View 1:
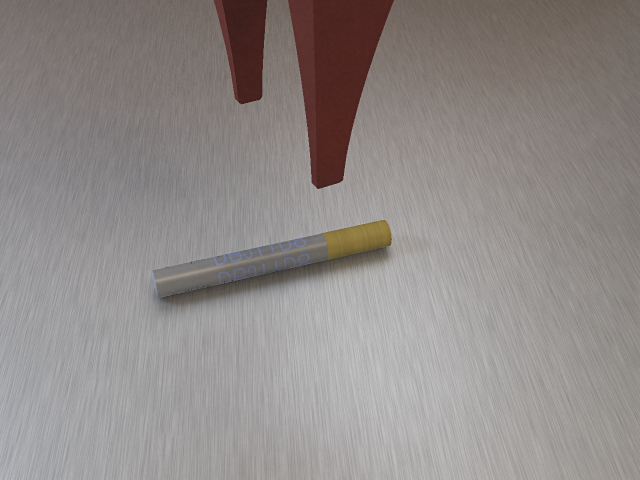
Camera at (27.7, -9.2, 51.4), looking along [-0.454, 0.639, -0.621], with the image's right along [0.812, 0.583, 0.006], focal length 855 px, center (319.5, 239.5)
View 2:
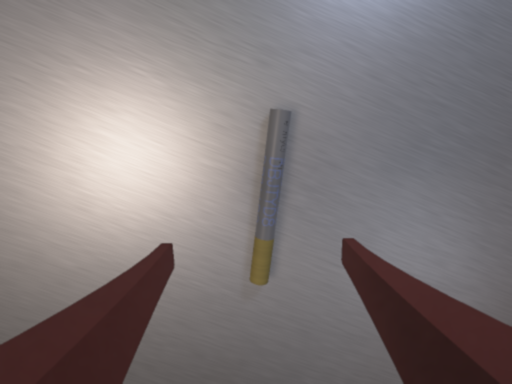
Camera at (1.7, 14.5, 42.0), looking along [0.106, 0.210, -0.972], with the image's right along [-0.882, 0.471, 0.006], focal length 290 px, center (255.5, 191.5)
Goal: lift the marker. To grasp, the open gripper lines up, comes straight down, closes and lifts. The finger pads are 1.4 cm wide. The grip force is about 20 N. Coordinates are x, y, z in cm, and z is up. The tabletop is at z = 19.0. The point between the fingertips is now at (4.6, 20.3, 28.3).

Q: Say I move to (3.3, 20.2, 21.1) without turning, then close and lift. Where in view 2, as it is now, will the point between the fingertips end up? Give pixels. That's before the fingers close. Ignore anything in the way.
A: (271, 201)

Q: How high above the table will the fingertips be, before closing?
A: 2.1 cm

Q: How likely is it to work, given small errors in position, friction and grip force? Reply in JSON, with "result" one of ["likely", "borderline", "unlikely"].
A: {"result": "unlikely"}

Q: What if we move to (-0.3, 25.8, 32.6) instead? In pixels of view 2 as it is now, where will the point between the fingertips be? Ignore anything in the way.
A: (436, 361)

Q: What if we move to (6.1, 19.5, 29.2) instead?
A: (222, 260)

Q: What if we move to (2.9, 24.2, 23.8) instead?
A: (305, 259)

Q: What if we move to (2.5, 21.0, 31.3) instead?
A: (312, 276)

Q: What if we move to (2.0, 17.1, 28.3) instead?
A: (274, 174)

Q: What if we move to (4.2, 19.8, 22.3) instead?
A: (258, 207)

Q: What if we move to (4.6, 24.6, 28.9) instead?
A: (296, 325)
